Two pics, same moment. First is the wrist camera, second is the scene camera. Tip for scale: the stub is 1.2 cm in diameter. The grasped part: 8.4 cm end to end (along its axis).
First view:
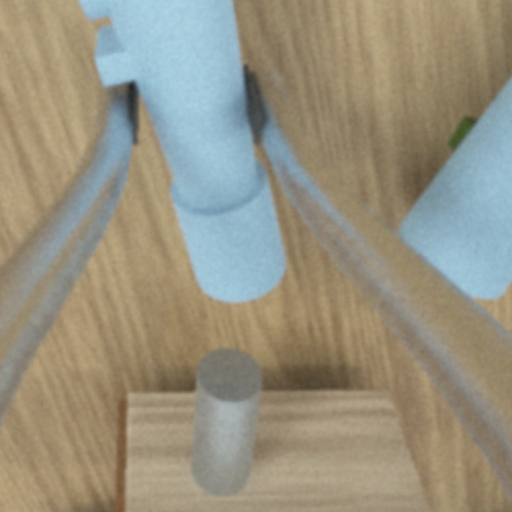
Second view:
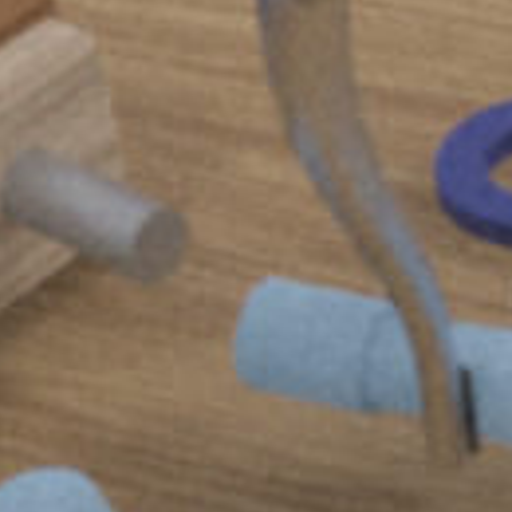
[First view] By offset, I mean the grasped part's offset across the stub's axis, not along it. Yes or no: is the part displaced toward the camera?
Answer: No
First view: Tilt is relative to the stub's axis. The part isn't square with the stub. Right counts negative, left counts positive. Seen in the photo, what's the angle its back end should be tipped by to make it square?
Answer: -15°
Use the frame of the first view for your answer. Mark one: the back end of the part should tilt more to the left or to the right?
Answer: right
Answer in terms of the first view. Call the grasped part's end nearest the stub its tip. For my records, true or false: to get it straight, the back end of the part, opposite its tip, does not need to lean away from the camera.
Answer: False
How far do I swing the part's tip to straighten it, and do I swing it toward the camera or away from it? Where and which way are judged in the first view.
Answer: 4°, toward the camera
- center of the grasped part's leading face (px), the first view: (240, 267)
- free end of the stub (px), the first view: (229, 373)
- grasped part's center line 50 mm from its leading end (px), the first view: (174, 19)
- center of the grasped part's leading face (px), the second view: (261, 332)
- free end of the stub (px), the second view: (158, 246)
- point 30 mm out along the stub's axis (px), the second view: (311, 319)
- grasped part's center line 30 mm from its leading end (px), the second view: (452, 374)
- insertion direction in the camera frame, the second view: [-0.79, -0.35, 0.51]
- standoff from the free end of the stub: 20.4 mm
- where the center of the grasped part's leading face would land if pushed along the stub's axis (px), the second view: (159, 283)
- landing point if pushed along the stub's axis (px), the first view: (232, 347)
